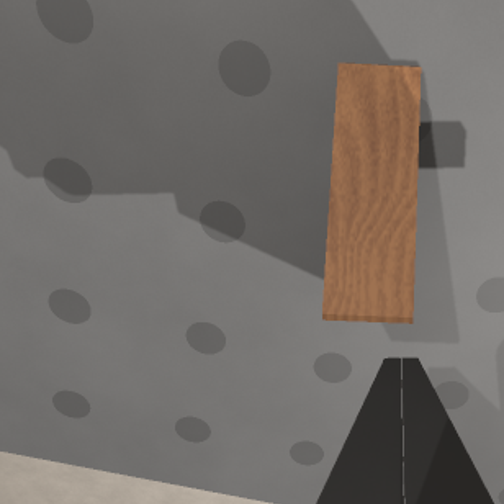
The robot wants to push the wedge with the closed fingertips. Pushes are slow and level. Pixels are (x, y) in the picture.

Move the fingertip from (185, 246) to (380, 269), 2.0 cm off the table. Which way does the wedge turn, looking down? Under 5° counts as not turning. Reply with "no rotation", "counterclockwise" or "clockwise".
counterclockwise
